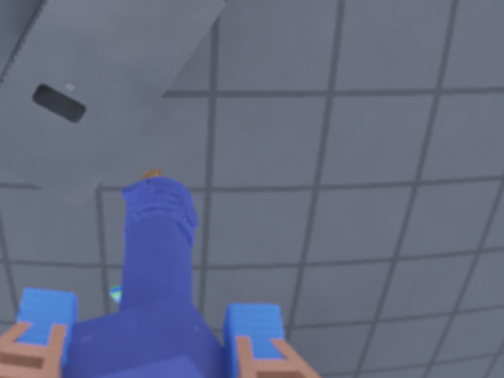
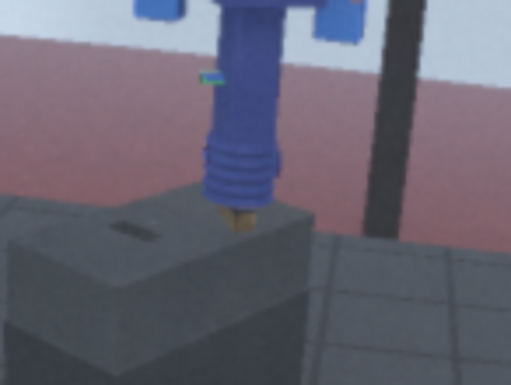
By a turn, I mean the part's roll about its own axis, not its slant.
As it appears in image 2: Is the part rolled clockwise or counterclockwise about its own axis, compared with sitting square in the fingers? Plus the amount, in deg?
30° counterclockwise

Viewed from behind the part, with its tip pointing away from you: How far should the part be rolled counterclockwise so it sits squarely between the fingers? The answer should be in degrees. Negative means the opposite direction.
-30
